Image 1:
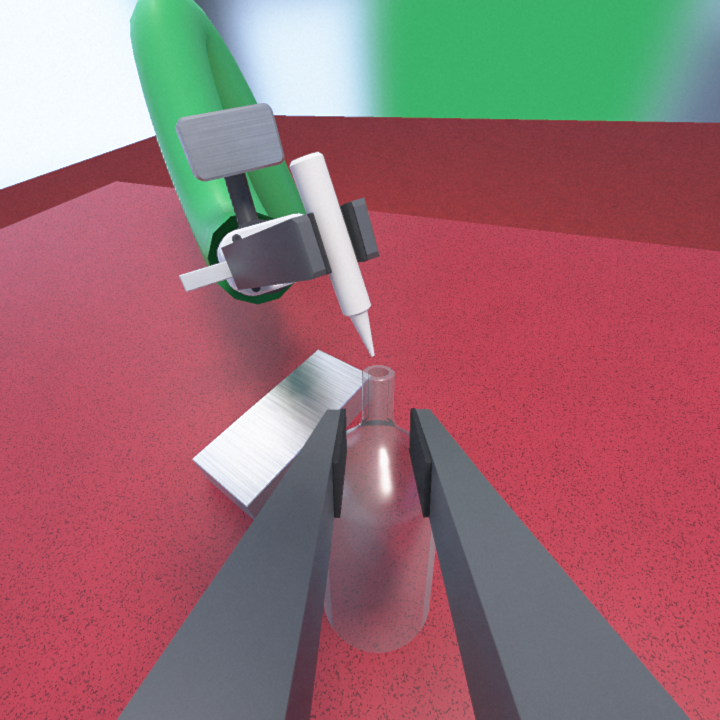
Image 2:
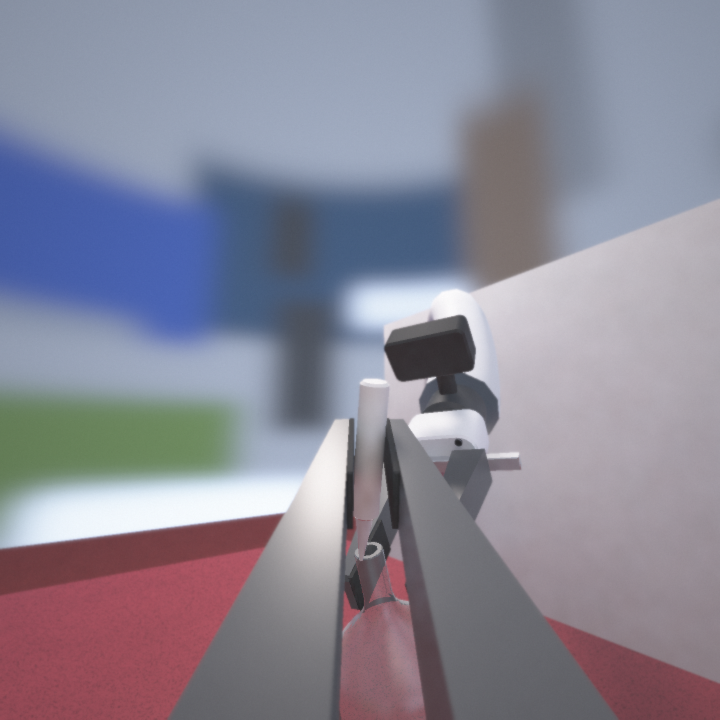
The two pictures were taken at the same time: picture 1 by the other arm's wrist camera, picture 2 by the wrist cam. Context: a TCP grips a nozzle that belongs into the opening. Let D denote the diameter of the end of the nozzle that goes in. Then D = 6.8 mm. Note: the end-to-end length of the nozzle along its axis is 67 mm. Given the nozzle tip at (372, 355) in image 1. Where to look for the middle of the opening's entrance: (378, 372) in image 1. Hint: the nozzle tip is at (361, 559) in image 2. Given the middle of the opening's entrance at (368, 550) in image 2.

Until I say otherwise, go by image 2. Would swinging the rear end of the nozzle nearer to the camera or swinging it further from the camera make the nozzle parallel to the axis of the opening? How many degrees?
further, 8 degrees

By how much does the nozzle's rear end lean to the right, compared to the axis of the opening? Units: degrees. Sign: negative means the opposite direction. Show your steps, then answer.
Tip at (361, 559)
50 mm back along its center line: (371, 428)
If it were straight, that would be at (331, 427)
The difference has a component of 37.6 px to the right
At about 2.84 px/mm, that's 37.6 / 2.84 = 13.2 mm
Its rear end leans asin(13.2 / 50) = 15° that way, so its tip points to the left
Final answer: 15

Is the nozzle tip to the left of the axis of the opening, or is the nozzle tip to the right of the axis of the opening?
left

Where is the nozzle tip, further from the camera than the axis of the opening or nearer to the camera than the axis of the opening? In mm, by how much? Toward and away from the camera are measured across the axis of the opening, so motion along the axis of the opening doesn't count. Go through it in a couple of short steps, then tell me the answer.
Image 2: tip at (361, 559), opening at (368, 550)
Image 1: tip at (372, 355), opening at (378, 372)
Let g be the gap along the axis, d the offset away from image 2's camera, and s the offset to the right in image 2
s ≈ -3.4 mm
In image 2 it looks -2.5 mm out along the axis: 0.87 g + 0.5 d + 0.01 s = -2.5
In image 1 it looks 6.0 mm out along the axis: 0.89 g - 0.38 d - 0.27 s = 6.0
Solving: g = 2.1 mm, d = -8.5 mm
Final answer: nearer, 8.5 mm
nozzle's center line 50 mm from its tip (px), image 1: (325, 216)
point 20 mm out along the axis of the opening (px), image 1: (378, 317)
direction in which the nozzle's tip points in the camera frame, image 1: [0.30, 0.85, 0.44]
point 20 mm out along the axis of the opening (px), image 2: (357, 500)
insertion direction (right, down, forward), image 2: [0.21, 0.98, 0.05]
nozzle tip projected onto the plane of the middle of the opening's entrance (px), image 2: (362, 565)
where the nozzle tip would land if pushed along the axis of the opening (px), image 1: (372, 360)
